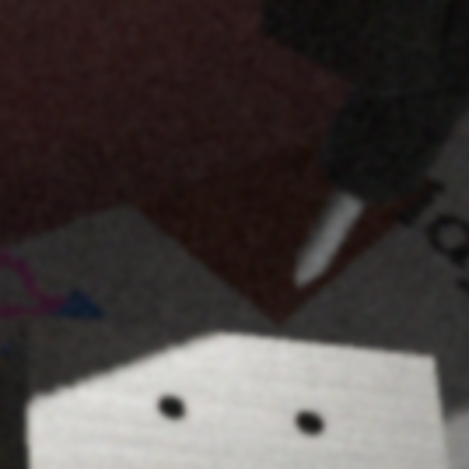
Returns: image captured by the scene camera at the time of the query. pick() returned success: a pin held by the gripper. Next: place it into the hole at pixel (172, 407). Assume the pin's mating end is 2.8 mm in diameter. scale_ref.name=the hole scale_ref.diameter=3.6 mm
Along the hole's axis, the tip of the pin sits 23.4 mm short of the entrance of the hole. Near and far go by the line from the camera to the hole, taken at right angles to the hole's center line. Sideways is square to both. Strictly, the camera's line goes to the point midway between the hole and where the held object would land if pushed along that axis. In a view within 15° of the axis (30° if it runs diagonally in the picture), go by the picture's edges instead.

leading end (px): (298, 284)
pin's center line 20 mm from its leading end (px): (366, 169)
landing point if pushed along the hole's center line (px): (220, 399)
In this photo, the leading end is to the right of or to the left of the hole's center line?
right
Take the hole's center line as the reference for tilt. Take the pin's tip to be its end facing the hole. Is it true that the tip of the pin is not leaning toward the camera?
Yes
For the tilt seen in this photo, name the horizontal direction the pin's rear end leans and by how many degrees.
Left, 2.0°
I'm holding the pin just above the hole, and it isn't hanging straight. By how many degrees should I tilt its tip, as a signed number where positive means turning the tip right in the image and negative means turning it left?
-2.0°
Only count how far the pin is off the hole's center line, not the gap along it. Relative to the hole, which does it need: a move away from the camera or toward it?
toward
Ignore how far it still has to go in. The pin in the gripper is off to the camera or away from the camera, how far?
Away from the camera, 4 mm.
